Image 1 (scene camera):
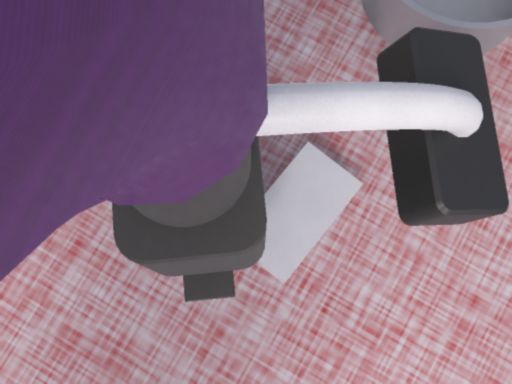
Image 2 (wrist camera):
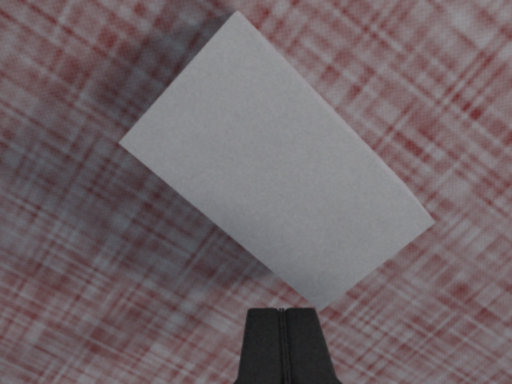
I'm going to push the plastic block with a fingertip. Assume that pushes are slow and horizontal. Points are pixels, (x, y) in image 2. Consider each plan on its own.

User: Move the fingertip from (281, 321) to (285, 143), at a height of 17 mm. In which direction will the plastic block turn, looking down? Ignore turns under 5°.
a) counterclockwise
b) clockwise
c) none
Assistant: a

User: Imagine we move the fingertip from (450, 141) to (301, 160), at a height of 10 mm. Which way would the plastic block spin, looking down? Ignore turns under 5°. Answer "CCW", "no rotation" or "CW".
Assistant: CW
